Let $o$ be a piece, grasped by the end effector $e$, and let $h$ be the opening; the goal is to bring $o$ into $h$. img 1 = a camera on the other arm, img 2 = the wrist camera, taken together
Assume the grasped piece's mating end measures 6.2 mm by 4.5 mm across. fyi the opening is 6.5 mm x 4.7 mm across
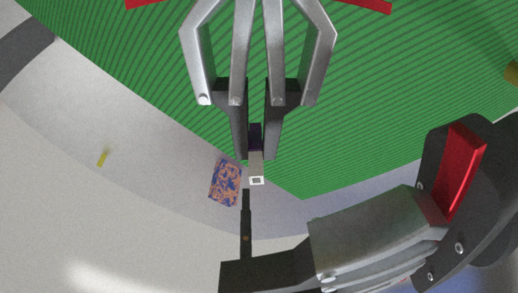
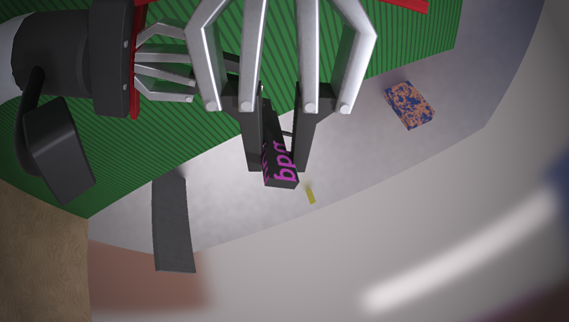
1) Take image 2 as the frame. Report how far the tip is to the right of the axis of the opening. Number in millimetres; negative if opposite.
3.7
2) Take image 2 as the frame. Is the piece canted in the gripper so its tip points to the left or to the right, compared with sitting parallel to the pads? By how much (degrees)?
9 degrees left
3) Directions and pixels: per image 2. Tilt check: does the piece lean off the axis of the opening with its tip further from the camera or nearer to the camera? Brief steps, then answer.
If it were straight, the piece would be seen about 38° from end-on
It's seen about 32° from end-on
Its tail end leans 38 - 32 = 6° nearer to the camera, so its tip points further from the camera
Final answer: further
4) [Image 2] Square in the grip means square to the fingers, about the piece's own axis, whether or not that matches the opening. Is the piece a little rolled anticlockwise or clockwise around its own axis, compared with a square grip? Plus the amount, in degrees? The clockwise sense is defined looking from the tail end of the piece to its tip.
21 degrees clockwise
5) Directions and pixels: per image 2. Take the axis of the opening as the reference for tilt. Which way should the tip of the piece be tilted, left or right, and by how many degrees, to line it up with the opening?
Left, 7 degrees
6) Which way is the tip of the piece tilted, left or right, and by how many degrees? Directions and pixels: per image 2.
Right, 7 degrees
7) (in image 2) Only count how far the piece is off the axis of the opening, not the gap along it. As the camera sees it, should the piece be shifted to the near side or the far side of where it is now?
the near side
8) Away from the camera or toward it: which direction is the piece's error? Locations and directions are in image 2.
Away from the camera.
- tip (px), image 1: (246, 191)
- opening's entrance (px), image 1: (256, 180)
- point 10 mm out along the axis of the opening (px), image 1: (256, 196)
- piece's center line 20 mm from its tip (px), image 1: (245, 220)
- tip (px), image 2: (265, 100)
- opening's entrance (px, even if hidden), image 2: (255, 90)
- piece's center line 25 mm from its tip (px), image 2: (269, 120)
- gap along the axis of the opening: 2.1 mm
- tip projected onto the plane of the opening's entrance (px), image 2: (264, 99)
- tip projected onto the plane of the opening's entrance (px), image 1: (246, 188)
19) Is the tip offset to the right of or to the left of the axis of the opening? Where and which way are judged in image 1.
left
